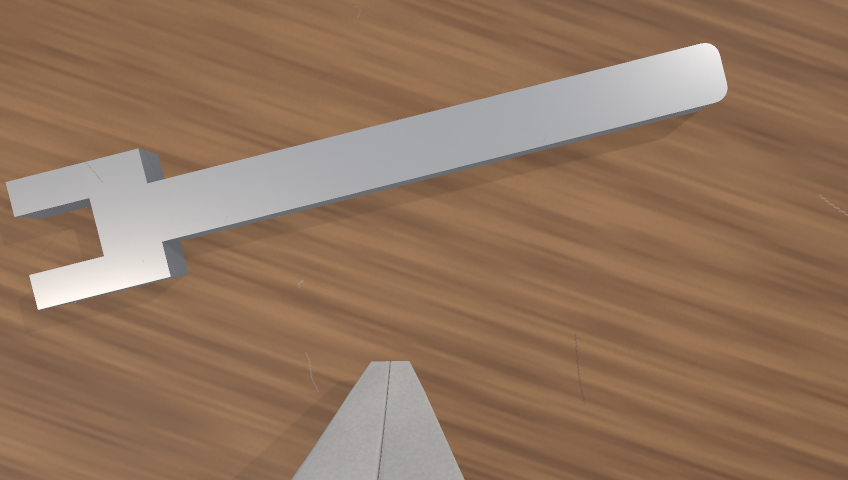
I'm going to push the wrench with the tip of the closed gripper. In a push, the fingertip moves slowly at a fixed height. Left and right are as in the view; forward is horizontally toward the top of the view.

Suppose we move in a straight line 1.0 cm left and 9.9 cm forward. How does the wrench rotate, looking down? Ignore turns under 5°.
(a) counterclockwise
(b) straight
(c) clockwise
a

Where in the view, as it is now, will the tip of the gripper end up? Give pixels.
(354, 16)

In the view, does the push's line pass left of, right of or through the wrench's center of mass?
Right of it

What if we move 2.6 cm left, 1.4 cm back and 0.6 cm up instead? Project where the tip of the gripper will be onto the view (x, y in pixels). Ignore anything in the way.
(290, 444)
